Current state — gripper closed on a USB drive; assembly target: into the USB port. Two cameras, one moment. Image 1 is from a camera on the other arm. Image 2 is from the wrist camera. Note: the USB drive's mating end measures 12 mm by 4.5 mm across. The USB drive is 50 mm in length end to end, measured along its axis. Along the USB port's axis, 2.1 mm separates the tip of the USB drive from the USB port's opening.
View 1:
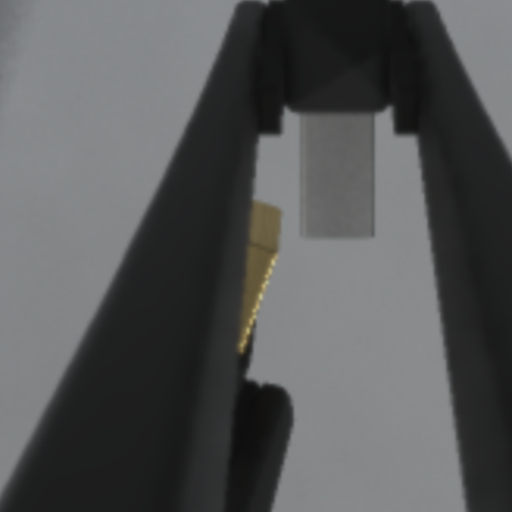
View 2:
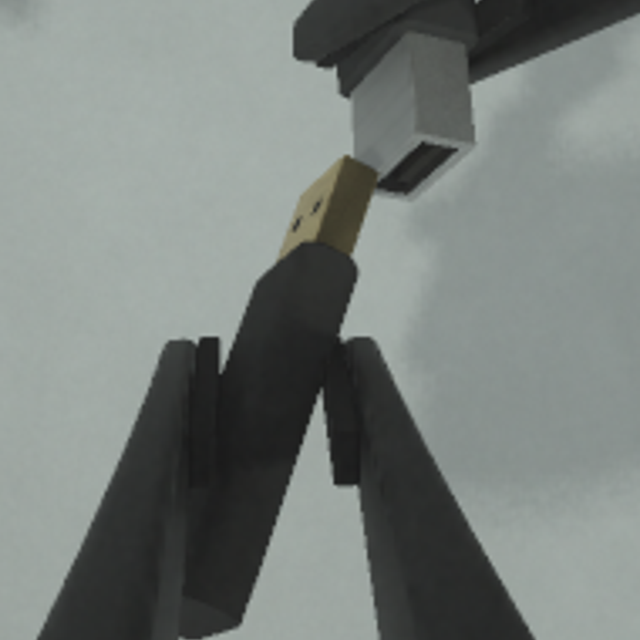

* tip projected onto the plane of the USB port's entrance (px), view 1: [261, 204]
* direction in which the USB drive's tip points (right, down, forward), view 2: [0.32, -0.77, 0.55]
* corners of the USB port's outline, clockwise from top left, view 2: [371, 188], [421, 141], [459, 148], [407, 194]
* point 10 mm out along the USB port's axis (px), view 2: [420, 250]
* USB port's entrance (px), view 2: [414, 168]
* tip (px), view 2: [339, 182]

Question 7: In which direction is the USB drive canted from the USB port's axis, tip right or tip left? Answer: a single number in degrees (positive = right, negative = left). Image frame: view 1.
20

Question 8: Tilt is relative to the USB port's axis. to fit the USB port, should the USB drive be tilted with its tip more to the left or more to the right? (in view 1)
left

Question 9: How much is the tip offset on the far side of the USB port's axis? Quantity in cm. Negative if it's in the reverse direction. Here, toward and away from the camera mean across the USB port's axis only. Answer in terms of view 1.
0.3
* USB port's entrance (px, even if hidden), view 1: [336, 212]
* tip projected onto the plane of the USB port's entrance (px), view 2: [339, 166]

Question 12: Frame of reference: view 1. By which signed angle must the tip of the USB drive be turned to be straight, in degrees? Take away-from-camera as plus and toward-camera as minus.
+3°

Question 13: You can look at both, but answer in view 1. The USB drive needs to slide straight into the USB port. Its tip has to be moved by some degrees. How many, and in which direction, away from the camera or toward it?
3 degrees, away from the camera.

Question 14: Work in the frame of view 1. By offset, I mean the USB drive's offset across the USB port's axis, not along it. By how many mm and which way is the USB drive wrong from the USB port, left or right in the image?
8 mm left

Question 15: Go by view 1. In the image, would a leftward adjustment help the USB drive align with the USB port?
No

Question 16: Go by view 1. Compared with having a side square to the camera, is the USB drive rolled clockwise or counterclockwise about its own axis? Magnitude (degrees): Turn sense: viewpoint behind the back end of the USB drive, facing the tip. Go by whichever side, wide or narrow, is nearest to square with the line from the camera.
clockwise, 5°

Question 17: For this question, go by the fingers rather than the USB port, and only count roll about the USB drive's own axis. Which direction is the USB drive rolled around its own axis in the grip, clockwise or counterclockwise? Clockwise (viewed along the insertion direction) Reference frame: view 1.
clockwise
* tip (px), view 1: [261, 223]
